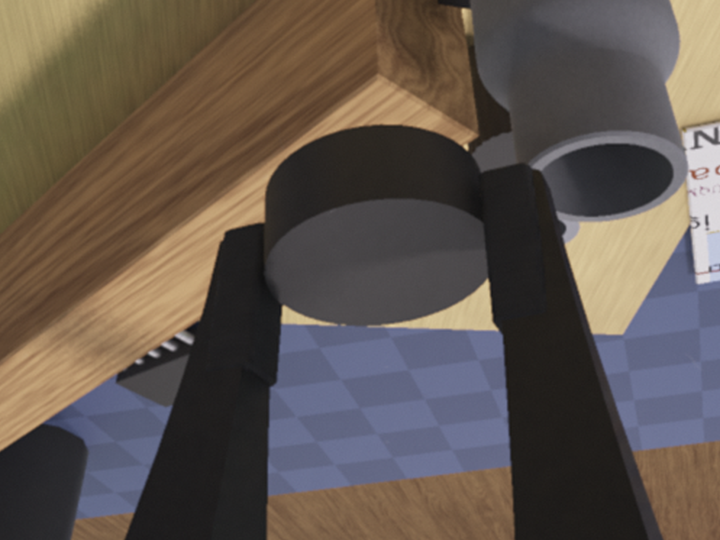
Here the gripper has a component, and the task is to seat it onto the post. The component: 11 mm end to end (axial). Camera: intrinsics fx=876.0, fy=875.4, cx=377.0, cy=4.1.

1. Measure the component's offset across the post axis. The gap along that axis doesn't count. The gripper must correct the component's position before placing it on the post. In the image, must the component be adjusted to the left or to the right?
To the right
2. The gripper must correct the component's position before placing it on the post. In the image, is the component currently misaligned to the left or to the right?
To the left
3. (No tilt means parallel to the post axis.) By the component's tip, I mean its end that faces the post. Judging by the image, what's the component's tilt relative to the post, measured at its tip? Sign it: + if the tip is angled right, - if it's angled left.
-6°
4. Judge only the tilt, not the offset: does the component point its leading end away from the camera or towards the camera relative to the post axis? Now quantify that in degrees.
Away, 3 deg
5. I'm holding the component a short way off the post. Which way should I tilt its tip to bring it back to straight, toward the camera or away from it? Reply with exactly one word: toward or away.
toward
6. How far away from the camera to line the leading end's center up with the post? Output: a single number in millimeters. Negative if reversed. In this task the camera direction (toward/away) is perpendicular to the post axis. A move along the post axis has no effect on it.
+11.3
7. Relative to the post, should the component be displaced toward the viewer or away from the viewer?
Away from the viewer
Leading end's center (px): [374, 193]
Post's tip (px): [603, 182]
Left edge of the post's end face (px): [522, 188]
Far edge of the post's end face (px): [600, 222]
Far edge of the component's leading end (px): [390, 250]
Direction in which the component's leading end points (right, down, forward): [-0.09, -0.67, 0.74]
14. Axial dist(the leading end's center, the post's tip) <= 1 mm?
No
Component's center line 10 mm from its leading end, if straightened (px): [374, 261]
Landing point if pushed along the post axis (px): [374, 158]
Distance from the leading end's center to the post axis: 33.8 mm
